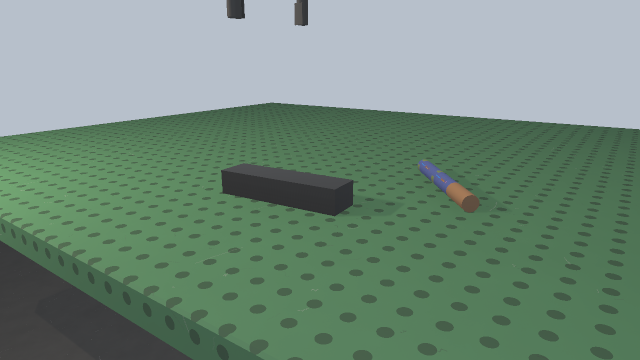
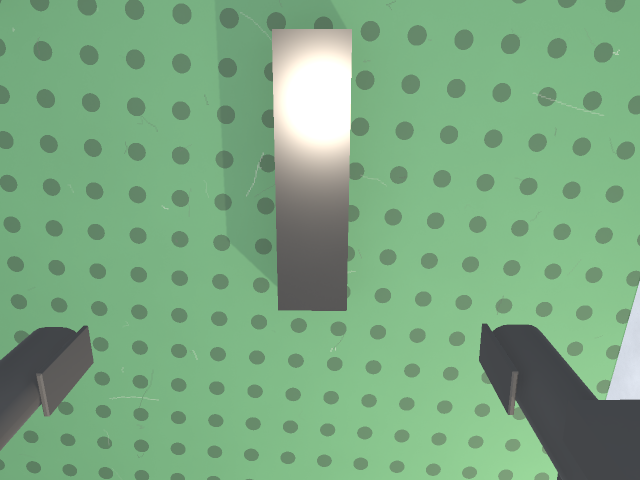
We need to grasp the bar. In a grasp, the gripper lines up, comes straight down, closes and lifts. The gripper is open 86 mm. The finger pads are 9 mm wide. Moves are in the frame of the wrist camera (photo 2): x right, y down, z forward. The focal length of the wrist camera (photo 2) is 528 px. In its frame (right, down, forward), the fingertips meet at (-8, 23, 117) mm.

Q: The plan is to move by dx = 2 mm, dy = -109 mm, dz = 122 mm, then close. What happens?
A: It's held firmly, and lifts cleanly.

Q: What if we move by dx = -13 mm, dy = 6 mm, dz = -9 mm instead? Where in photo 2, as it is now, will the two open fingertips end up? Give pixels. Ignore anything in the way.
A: (9, 383) and (430, 381)

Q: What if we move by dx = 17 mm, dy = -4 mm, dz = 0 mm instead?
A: (166, 325) and (556, 323)
